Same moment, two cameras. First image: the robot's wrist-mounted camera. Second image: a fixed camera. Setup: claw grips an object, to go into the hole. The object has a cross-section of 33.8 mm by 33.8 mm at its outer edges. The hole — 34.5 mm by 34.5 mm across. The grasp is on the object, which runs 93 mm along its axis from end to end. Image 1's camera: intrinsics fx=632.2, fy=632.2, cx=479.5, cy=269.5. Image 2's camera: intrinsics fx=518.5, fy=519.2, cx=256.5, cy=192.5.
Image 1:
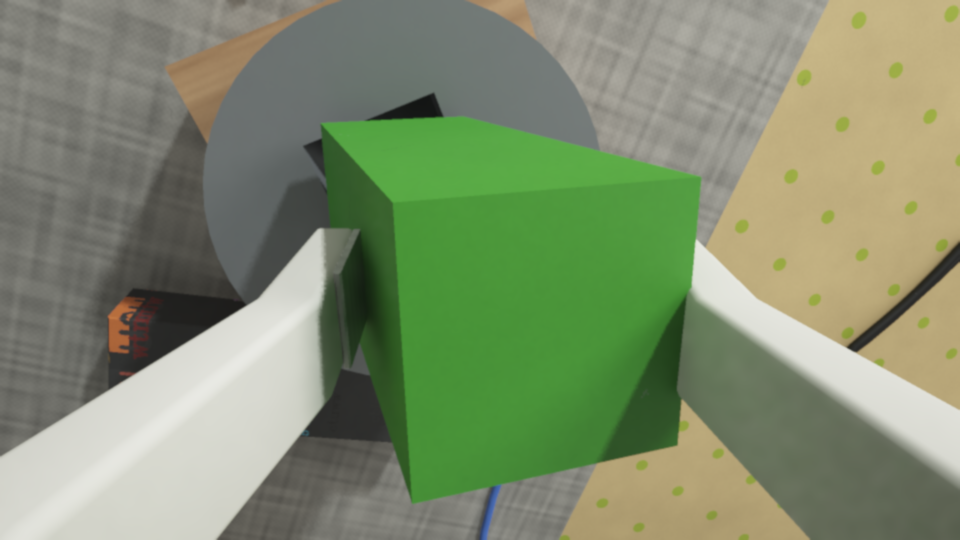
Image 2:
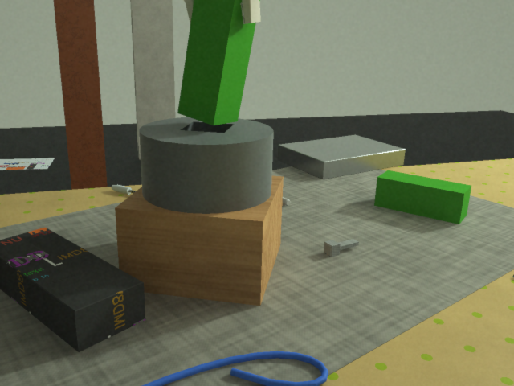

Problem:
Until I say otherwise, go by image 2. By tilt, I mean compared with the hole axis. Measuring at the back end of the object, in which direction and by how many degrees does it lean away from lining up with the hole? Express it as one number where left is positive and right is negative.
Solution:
-10°

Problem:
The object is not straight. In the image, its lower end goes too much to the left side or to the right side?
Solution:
left

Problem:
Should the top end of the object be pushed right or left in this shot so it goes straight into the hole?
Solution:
Left.

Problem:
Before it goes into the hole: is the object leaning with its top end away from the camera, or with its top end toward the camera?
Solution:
toward

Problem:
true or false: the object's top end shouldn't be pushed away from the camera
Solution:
false

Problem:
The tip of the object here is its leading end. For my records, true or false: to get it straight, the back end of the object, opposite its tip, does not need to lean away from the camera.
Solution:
False
